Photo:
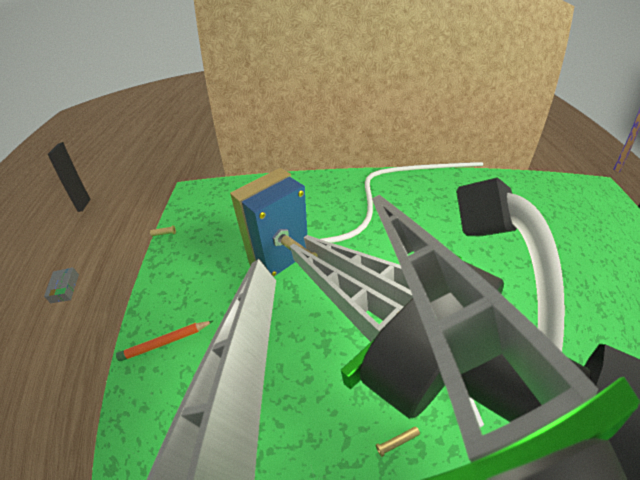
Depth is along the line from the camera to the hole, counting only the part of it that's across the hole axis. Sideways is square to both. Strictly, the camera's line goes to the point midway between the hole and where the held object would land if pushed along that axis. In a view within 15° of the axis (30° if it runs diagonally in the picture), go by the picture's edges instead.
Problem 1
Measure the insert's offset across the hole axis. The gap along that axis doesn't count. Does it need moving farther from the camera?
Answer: Yes.
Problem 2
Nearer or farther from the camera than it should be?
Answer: nearer
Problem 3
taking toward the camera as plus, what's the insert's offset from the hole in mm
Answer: +13.7 mm
